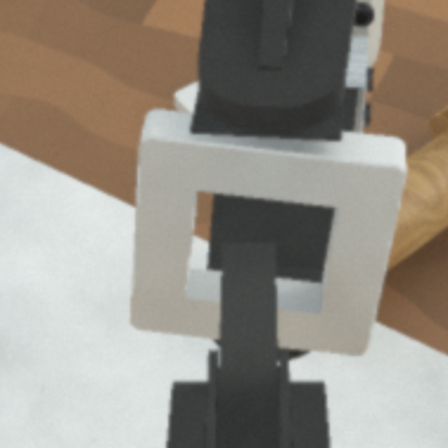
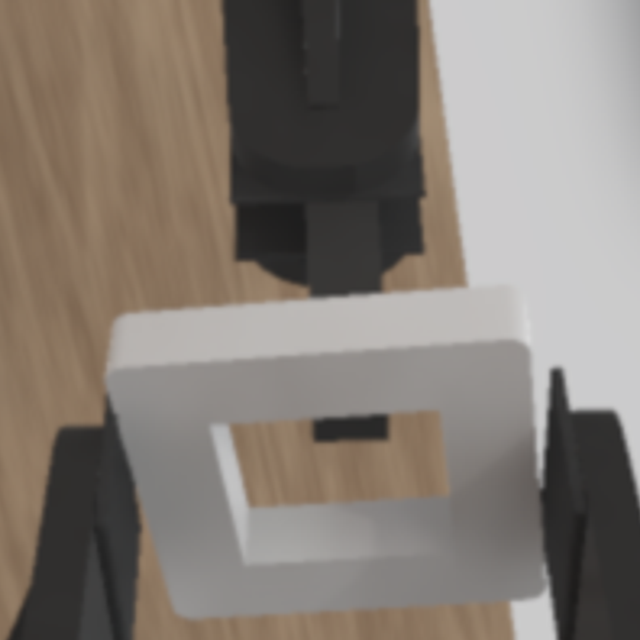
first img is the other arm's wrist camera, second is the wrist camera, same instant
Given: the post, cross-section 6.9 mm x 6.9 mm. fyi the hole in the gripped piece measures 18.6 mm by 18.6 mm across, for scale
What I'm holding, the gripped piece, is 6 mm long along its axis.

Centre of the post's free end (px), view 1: (248, 262)
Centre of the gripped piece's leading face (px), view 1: (260, 254)
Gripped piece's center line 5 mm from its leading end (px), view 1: (262, 230)
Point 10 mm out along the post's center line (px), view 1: (248, 212)
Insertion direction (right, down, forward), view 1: [-0.01, 0.65, -0.76]
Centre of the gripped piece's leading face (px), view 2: (338, 434)
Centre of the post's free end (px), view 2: (350, 417)
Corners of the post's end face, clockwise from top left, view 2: (310, 394), (389, 392), (389, 440), (312, 442)
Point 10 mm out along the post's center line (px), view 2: (354, 512)
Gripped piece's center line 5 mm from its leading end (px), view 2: (337, 479)
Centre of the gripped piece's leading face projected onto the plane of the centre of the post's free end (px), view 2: (337, 407)
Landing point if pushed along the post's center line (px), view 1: (260, 268)
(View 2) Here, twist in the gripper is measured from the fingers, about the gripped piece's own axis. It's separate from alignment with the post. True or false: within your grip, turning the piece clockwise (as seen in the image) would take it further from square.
False
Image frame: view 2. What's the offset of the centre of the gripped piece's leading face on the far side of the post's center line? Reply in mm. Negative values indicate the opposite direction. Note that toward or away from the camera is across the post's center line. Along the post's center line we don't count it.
-1.5
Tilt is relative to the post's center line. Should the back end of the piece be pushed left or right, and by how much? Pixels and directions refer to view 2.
Right, 2.0°
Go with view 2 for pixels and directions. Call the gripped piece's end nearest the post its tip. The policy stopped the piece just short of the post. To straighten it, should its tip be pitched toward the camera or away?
Its tip should be pitched toward the camera.
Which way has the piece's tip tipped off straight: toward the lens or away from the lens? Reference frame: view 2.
Away from the lens, by 3.9°.
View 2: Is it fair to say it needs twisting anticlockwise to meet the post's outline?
No
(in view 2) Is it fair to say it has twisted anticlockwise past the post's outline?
Yes
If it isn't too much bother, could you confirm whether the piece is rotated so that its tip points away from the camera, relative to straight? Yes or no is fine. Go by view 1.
No
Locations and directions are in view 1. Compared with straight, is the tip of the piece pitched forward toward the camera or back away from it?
The tip is pitched forward toward the camera.
